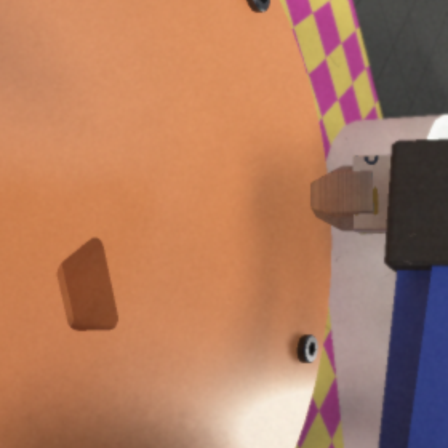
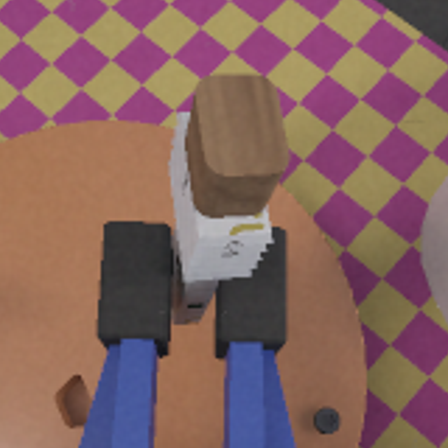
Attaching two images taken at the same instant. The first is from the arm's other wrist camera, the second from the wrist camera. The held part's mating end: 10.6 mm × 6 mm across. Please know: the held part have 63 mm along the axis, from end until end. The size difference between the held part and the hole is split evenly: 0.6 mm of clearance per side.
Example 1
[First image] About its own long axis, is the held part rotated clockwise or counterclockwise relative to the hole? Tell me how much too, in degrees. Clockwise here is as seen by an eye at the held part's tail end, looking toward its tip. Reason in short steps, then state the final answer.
Across its tip, its midline runs from (313, 178) to (313, 215)
Matched to the hole, that would run from (311, 178) to (315, 215)
So it's rolled about 19° clockwise
Final answer: clockwise, 19 degrees
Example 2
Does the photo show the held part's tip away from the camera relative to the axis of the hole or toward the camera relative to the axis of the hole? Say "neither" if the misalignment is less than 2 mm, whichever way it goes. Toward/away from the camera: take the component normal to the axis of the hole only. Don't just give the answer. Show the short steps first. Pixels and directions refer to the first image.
The first image: tip at (313, 197), hole at (87, 290)
The second image: tip at (179, 304), hole at (75, 404)
Let g be the gap along the axis, d the offset away from the first image's camera, and s the offset downward in the first image
s ≈ -11.9 mm
In the first image it looks 29.2 mm out along the axis: 0.71 g + 0.7 d + 0.06 s = 29.2
In the second image it looks -12.1 mm out along the axis: 0.26 g - 0.82 d - 0.51 s = -12.1
Solving: g = 15.5 mm, d = 27.1 mm
Final answer: away
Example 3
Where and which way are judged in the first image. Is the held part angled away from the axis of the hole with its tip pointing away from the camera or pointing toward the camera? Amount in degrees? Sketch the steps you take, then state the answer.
Tip at (313, 197)
10 mm back along its center line: (377, 194)
If it were straight, that would be at (374, 194)
The difference has a component of 5.2 px away from the camera
At about 2.56 px/mm, that's 5.2 / 2.56 = 2.0 mm
Its tail end leans asin(2.0 / 10) = 12° that way, so its tip points toward the camera
Final answer: toward, 12 degrees
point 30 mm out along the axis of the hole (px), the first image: (317, 289)
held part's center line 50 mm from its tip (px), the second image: (221, 182)
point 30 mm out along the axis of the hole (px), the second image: (30, 389)
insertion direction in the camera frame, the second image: [0.02, 0.23, 0.97]
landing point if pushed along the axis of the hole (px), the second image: (185, 321)
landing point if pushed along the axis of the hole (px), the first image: (224, 200)
